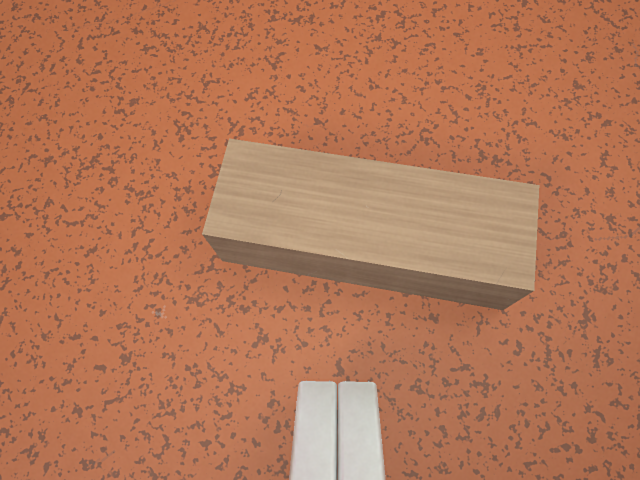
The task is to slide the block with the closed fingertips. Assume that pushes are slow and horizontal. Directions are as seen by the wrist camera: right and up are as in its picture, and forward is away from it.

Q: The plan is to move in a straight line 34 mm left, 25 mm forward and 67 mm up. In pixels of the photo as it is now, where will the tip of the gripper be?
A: [221, 155]

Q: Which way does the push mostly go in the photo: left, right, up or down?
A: up

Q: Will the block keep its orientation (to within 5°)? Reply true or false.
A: false
